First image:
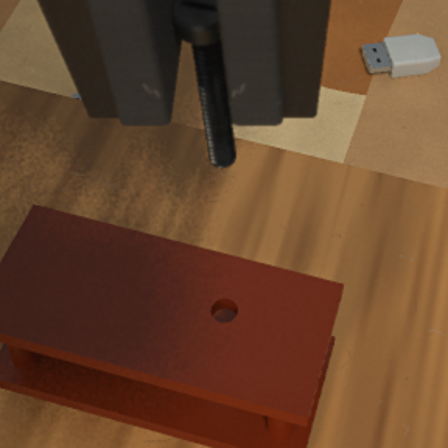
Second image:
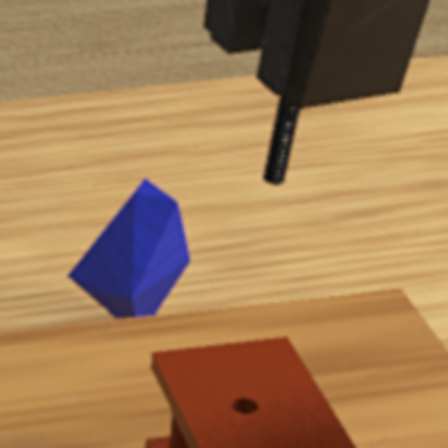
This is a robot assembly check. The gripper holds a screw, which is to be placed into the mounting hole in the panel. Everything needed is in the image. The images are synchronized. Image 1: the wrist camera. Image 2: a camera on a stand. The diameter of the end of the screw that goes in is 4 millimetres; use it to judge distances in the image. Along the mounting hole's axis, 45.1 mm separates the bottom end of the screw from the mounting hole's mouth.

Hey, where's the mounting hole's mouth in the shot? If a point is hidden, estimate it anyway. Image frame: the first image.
x=224, y=310
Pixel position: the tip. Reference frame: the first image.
x=223, y=158
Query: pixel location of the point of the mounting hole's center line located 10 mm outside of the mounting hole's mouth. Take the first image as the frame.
x=224, y=281
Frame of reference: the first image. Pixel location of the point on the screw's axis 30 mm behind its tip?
x=202, y=14
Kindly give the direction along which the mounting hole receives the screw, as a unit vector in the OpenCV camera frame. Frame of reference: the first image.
[-0.08, 0.69, 0.72]
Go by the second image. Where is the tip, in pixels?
x=273, y=180
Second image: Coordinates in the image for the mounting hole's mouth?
x=244, y=406
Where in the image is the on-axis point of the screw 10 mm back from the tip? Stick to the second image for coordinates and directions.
x=284, y=126
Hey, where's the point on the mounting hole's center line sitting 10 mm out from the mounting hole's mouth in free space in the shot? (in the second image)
x=249, y=359
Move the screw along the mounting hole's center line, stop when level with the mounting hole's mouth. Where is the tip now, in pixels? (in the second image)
x=248, y=404
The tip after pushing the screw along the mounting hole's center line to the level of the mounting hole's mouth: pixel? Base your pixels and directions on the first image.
x=224, y=314
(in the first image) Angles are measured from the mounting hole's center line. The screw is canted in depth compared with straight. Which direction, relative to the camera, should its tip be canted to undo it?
Toward the camera
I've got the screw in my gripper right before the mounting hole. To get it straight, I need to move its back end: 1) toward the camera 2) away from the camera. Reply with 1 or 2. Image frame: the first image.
2
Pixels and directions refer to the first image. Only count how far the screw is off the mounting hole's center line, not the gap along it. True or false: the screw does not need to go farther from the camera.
False
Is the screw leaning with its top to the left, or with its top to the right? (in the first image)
Top to the left
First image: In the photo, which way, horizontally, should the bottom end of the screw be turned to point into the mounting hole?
Left
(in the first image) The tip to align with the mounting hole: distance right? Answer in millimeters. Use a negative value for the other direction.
0.0
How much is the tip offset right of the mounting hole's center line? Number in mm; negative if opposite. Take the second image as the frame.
0.6
